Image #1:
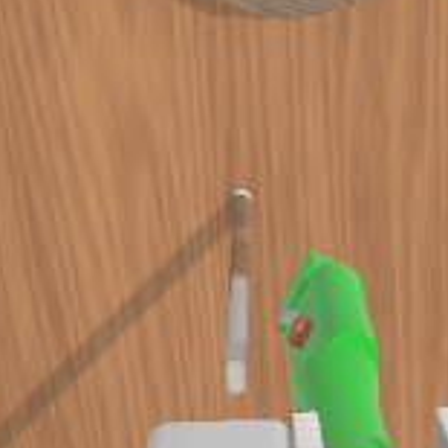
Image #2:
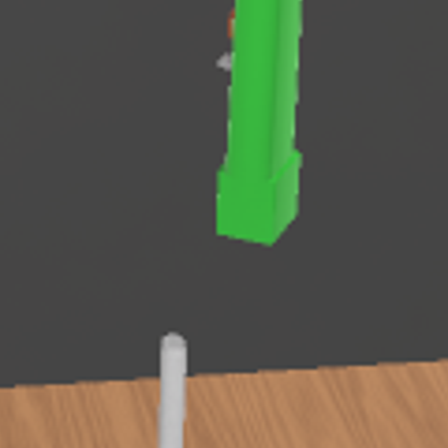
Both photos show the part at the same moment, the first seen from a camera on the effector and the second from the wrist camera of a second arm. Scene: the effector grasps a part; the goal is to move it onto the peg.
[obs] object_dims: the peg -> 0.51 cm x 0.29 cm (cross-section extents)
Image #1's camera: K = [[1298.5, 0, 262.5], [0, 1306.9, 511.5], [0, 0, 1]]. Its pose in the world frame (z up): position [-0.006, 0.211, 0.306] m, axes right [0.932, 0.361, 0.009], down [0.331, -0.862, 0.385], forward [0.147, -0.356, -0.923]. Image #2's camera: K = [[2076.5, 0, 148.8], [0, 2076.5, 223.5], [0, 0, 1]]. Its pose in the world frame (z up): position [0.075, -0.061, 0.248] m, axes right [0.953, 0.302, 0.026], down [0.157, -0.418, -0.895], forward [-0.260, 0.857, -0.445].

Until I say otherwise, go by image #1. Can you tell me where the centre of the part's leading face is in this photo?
(317, 293)
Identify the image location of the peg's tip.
(235, 378)
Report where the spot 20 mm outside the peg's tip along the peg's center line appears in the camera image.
(234, 421)
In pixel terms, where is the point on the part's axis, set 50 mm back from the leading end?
(341, 405)
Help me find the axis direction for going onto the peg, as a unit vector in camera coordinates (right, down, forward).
[-0.01, -0.38, 0.92]
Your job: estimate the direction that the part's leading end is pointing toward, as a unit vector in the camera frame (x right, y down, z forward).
[-0.01, -0.38, 0.92]
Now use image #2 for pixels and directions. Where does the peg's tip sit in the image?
(174, 341)
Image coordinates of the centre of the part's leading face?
(256, 224)
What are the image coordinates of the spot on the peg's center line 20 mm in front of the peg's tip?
(179, 198)
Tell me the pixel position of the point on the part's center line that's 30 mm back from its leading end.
(268, 8)
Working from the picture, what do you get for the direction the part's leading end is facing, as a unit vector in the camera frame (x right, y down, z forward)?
[-0.03, 0.89, 0.45]
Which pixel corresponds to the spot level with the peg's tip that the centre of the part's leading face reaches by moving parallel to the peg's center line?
(253, 285)
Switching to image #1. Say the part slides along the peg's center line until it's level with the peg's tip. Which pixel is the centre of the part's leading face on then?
(314, 279)
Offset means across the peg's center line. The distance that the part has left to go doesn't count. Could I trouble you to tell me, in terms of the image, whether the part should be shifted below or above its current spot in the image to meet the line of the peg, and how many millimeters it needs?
Below, 14.9 mm
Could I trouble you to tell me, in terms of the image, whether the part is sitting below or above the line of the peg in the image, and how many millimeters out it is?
Above, 14.9 mm
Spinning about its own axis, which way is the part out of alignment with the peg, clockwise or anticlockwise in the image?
It's out clockwise.
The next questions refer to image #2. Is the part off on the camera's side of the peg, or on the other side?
the other side
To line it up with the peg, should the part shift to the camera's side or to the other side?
the camera's side
